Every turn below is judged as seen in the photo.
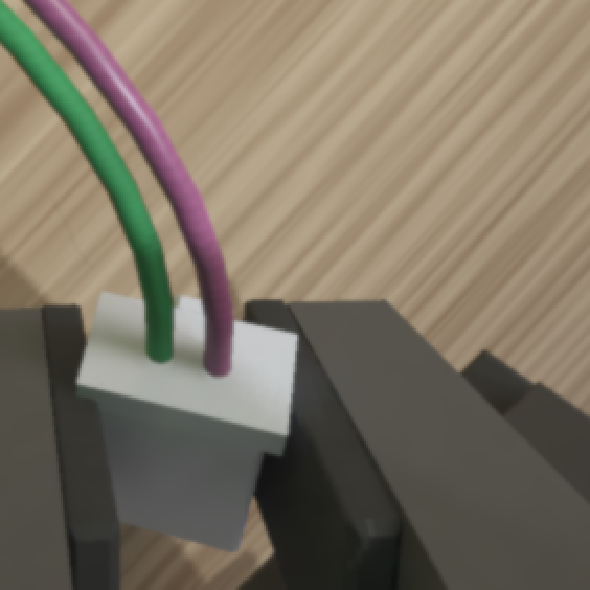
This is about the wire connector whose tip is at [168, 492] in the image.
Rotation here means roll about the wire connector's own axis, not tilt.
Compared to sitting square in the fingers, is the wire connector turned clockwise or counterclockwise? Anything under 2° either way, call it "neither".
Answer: Clockwise
